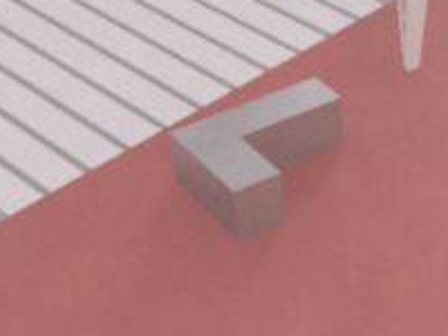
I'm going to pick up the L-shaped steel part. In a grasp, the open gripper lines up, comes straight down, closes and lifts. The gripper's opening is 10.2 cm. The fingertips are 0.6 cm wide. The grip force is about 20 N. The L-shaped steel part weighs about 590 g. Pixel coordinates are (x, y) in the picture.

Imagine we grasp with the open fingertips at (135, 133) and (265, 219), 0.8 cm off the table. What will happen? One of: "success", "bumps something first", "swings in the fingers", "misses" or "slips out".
slips out
